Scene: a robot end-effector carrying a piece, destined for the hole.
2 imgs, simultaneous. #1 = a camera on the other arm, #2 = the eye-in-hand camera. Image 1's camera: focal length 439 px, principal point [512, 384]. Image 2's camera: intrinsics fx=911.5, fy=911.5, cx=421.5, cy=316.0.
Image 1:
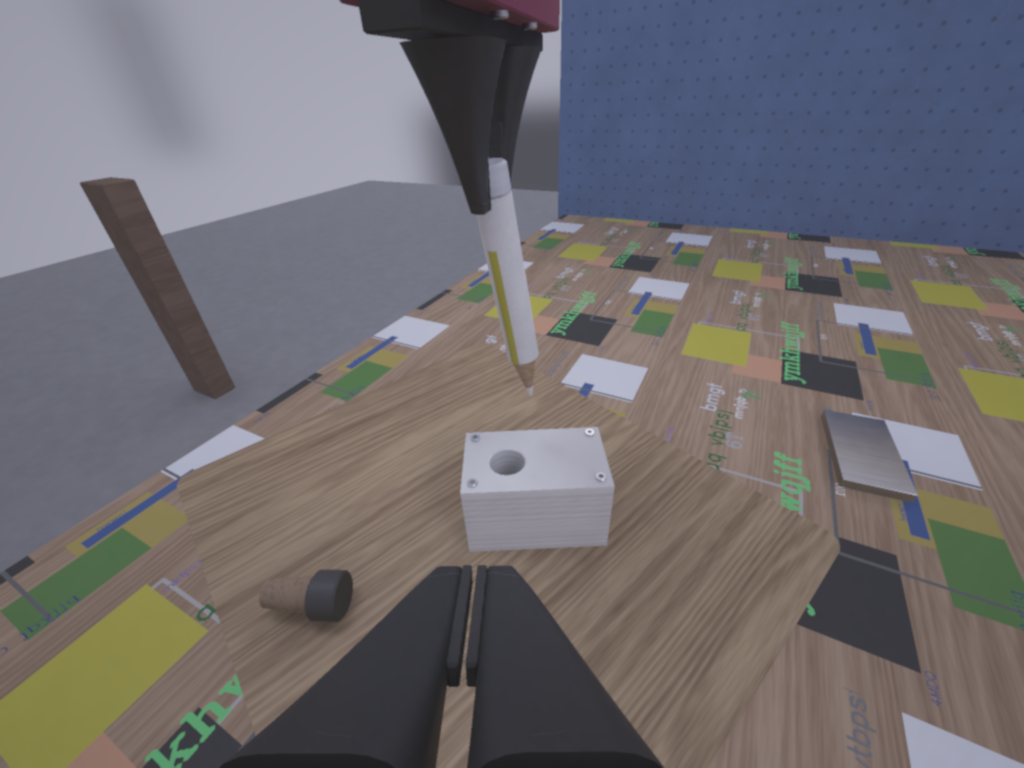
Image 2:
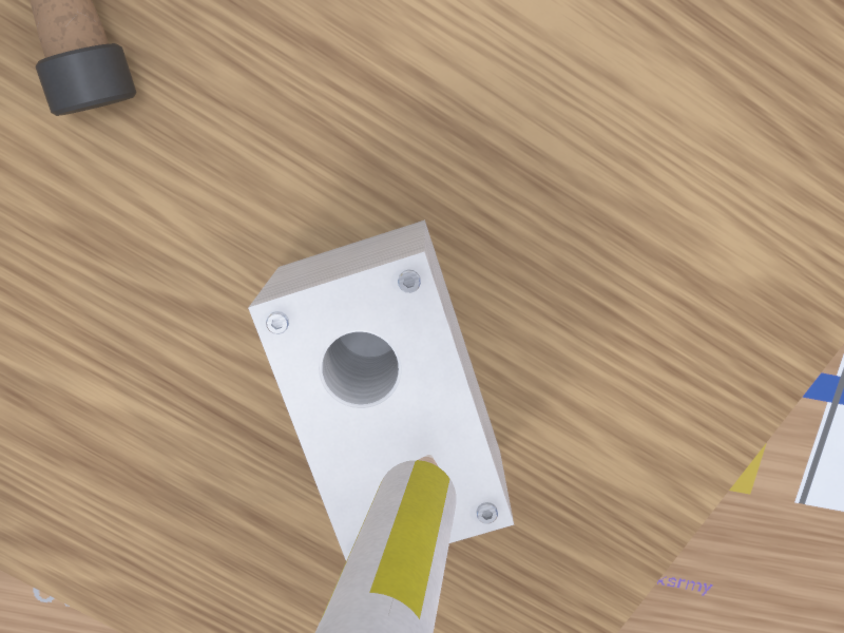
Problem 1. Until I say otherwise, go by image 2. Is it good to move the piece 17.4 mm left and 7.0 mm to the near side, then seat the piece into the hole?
No. Swing the piece's rear end 6 deg right and 6 deg to the far side, pivoting on its leading end. Then make that move, and slide it straight in.
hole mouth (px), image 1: [507, 461]
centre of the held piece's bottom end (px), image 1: [530, 394]
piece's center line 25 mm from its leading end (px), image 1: [522, 353]
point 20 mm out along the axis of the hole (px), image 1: [505, 431]
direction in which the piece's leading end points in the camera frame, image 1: [0.17, 0.78, 0.61]
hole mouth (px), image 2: [360, 369]
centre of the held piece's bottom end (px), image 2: [429, 457]
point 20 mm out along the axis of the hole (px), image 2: [353, 398]
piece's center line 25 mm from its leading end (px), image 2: [416, 499]
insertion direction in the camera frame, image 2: [0.00, -0.26, 0.96]
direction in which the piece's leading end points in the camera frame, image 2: [0.10, -0.15, 0.98]
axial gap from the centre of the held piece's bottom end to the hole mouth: 32.1 mm
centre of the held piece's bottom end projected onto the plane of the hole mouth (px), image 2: [428, 403]
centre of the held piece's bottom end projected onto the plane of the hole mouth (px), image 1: [531, 442]
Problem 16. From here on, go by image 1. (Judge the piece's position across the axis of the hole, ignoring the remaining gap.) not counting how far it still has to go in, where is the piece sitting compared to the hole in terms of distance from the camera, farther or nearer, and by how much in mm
farther, 13.2 mm
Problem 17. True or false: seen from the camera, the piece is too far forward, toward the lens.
False
